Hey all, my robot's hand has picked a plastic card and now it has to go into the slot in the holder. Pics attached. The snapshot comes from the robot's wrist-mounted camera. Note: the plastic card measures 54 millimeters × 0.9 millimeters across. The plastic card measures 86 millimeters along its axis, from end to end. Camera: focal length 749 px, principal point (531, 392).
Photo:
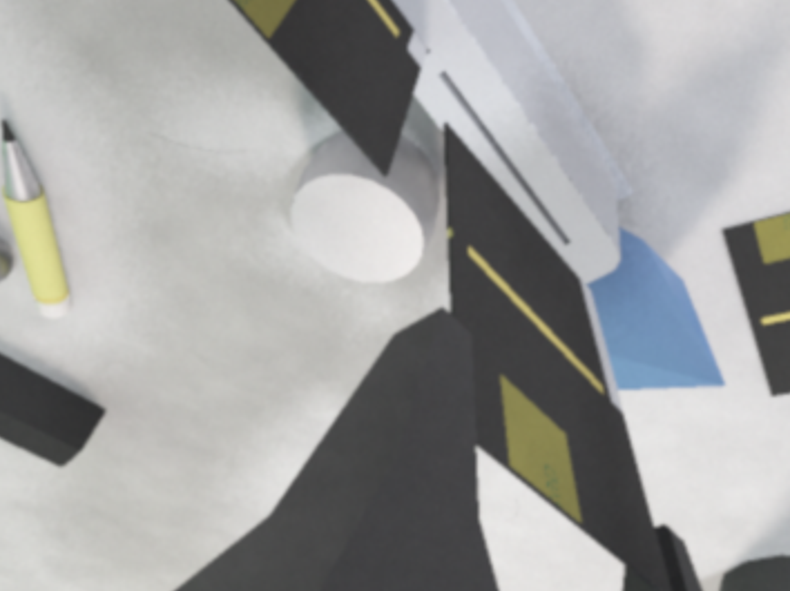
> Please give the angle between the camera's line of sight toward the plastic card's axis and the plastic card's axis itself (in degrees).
30
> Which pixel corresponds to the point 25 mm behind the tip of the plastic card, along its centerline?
(535, 278)
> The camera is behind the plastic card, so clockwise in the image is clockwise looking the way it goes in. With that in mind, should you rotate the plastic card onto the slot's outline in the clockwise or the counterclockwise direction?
Rotate it in the clockwise direction.
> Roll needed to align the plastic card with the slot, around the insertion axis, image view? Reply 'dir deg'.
cw 2
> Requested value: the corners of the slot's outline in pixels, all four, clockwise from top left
(438, 76), (445, 71), (570, 241), (564, 244)
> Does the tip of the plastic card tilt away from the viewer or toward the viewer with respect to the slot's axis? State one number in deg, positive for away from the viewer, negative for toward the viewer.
5
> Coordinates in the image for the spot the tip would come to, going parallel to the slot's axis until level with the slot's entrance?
(528, 157)
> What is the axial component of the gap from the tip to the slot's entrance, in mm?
24.4
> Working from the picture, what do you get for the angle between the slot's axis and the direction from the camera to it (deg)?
30
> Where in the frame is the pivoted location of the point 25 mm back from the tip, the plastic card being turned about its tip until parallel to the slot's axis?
(518, 285)
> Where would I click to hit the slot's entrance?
(510, 165)
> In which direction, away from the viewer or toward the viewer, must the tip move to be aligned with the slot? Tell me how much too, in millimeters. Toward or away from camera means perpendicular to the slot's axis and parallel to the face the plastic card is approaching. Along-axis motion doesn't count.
2.7 mm away
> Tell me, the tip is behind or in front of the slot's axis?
In front
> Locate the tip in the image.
(523, 214)
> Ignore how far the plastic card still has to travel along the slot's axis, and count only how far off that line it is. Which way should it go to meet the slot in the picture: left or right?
Left
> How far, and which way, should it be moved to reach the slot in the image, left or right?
4.2 mm left
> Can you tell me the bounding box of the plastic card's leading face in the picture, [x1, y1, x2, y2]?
[447, 126, 587, 288]
